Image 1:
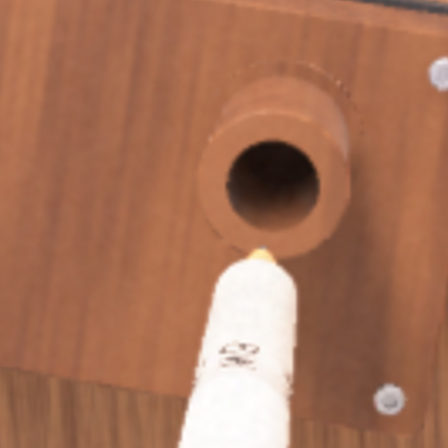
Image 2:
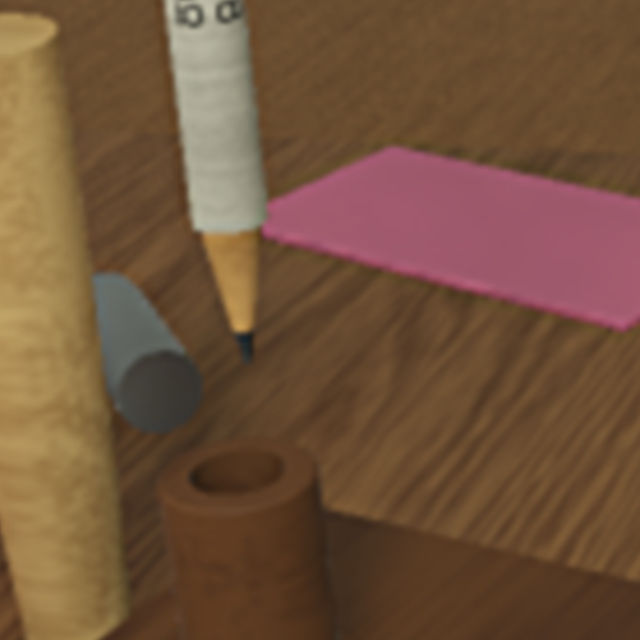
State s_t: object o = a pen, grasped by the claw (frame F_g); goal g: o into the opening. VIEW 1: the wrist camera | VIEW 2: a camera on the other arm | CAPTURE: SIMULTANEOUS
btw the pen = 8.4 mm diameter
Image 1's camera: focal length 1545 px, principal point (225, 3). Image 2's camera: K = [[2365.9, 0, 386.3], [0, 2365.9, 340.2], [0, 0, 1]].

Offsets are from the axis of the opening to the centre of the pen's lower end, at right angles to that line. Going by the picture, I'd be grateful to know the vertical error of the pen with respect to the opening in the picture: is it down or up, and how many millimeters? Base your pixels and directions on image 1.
Down, 4.5 mm

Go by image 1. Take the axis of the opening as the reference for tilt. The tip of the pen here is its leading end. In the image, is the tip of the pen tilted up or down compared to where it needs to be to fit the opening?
up

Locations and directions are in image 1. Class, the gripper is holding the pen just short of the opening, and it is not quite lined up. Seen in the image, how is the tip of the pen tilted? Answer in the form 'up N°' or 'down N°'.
up 2°

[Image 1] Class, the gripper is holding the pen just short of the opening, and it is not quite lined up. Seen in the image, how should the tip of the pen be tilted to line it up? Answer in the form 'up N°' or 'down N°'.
down 2°
